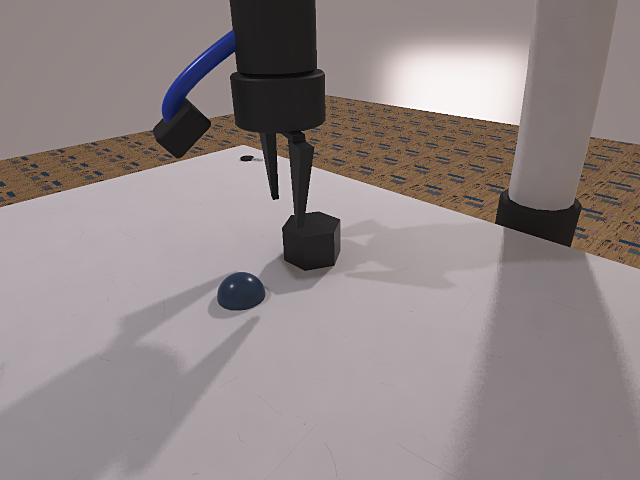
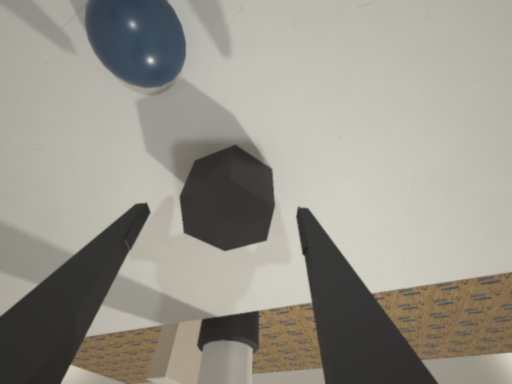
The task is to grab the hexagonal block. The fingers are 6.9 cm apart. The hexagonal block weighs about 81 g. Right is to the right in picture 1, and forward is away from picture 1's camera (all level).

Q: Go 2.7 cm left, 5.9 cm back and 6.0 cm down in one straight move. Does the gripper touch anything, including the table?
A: Yes.
